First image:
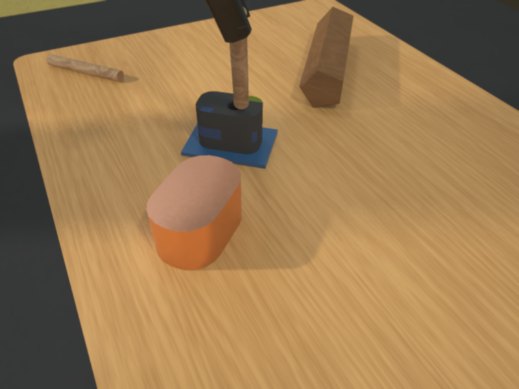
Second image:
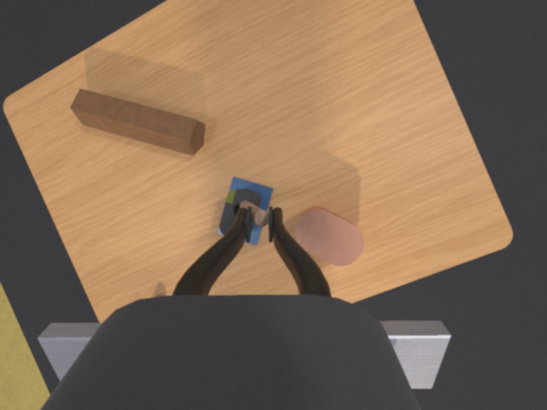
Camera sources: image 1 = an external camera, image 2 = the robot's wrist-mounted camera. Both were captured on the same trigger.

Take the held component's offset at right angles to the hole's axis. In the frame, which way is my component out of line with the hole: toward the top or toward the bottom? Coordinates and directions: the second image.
top
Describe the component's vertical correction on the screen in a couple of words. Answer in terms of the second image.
Move it down
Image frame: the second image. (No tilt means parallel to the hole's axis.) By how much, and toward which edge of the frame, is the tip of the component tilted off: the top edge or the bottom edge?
1.5° toward the top edge
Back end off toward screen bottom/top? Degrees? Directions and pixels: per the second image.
Toward screen bottom, 1.5°
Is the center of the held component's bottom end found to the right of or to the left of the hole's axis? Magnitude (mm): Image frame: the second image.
right, 7.0 mm
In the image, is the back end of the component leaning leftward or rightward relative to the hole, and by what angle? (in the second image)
Rightward, 21.4°
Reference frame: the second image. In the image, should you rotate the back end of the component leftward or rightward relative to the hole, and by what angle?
Leftward, 21.4°
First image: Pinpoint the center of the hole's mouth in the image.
(235, 105)
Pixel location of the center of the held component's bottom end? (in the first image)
(241, 103)
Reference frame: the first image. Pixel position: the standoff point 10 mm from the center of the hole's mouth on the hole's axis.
(235, 91)
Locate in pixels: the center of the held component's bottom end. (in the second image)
(245, 206)
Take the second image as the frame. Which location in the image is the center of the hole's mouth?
(238, 209)
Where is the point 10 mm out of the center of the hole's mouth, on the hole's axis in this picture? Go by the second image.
(235, 211)
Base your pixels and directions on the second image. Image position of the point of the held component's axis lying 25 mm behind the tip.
(249, 209)
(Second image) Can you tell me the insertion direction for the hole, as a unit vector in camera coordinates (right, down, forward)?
[0.13, -0.07, 0.99]
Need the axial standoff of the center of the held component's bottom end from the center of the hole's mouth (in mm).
5.6 mm
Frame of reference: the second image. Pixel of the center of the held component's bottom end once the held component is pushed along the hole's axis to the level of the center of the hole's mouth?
(246, 205)
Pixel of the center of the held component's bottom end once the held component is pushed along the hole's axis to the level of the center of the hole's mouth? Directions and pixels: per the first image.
(241, 110)
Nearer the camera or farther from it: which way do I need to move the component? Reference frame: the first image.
Farther from it.
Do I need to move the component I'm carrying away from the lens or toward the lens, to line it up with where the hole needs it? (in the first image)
I need to move it away from the lens.
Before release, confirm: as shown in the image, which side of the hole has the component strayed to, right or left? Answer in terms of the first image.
Right
